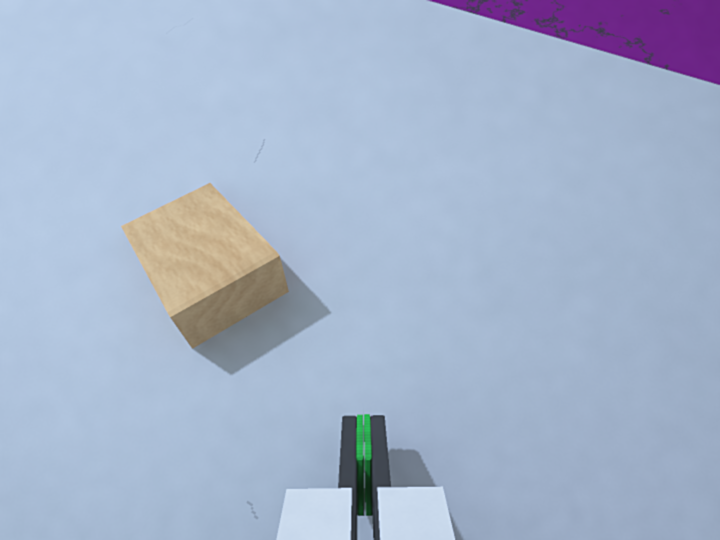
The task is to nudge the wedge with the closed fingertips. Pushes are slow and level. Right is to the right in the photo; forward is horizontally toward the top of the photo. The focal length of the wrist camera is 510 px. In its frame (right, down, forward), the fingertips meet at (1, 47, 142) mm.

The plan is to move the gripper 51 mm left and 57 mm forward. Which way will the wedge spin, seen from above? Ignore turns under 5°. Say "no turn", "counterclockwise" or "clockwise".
no turn

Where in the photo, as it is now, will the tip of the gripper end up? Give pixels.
(214, 268)
